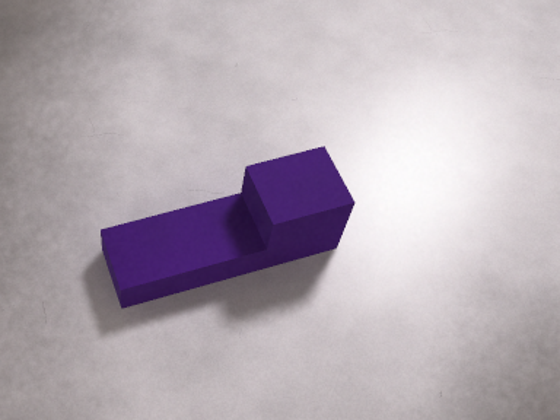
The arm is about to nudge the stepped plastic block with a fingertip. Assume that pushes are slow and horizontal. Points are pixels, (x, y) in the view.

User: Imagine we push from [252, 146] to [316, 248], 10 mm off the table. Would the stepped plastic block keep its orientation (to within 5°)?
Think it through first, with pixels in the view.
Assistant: In the view, it goes mostly down.
The center of mass is at [242, 227]. Projected to the push's height, it's at [241, 232].
The push's line passes right of the center of mass.
Pushing down, right of the center of mass, turns it clockwise.
Answer: No.
